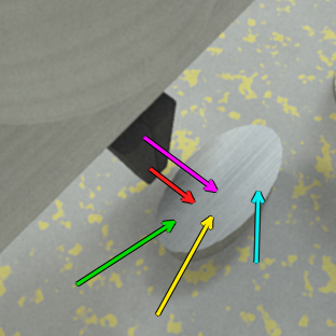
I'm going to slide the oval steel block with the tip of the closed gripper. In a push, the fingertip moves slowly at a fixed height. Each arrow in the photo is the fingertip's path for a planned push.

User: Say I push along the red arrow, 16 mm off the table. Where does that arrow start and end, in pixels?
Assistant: From [151, 169] to [192, 201]

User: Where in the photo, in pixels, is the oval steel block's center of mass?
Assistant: [221, 193]

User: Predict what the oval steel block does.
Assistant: It slides, and turns counterclockwise by about 15° (seen from above).
